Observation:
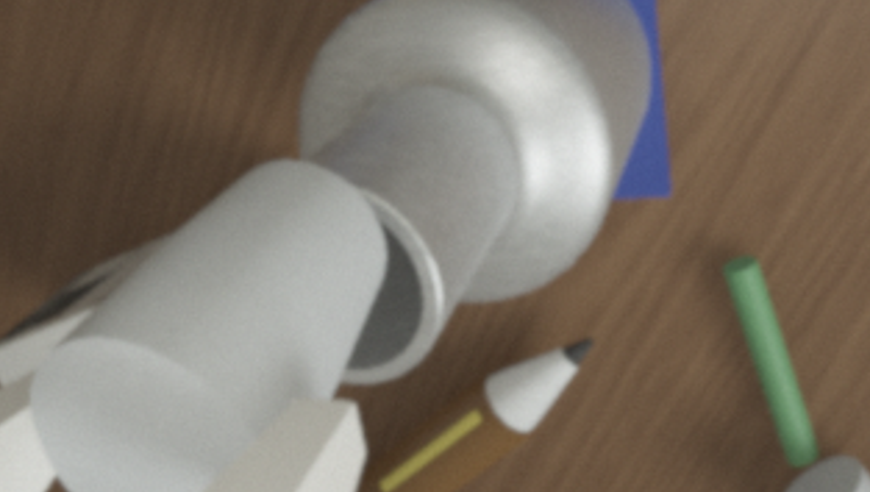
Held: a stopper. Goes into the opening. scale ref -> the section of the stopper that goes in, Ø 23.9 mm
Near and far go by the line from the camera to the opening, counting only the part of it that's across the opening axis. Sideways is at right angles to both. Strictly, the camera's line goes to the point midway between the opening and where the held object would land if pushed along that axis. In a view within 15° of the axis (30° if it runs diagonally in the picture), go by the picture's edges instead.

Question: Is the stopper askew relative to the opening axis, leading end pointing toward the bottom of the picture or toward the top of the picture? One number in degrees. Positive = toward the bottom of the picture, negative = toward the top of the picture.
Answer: -4

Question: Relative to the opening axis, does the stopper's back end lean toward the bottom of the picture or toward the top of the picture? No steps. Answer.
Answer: Down

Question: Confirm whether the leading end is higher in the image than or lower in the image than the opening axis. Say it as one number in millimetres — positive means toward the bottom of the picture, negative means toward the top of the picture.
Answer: -6.5

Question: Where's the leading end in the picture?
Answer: (303, 241)

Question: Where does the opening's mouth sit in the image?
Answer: (334, 287)

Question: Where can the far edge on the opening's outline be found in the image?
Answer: (285, 340)

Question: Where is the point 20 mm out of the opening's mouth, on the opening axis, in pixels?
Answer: (269, 365)

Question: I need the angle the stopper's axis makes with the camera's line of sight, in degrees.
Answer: 36°

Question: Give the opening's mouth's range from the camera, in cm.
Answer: 13.9 cm

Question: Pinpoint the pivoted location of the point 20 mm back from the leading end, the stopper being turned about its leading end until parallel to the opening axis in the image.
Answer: (229, 318)

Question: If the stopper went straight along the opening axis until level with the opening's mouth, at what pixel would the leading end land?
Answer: (322, 222)

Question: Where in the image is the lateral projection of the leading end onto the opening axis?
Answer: (316, 308)
